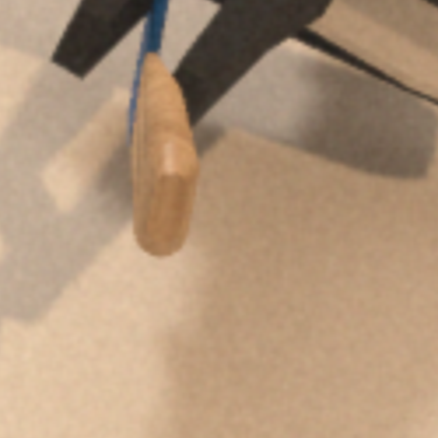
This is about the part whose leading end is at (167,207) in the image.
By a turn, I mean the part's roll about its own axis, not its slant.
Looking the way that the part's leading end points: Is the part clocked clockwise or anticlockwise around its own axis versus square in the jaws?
clockwise

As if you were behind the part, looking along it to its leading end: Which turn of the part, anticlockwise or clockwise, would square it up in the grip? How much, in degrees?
anticlockwise, 20°

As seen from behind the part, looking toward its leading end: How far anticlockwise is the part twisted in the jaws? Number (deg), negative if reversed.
-20

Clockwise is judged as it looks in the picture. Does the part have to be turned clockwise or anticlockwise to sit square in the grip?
clockwise
